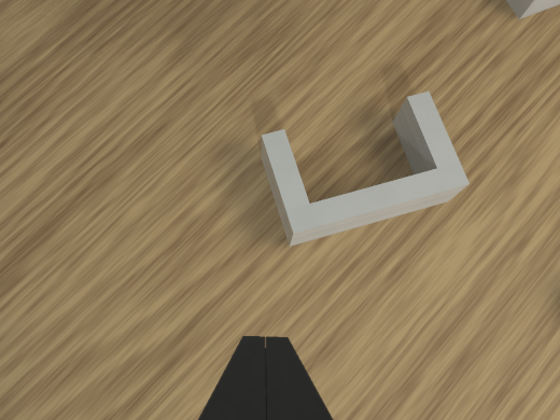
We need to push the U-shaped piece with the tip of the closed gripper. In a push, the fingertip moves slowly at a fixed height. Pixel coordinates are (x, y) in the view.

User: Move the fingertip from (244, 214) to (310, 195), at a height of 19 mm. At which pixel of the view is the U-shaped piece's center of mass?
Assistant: (363, 183)

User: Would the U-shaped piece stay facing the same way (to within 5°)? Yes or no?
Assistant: Yes
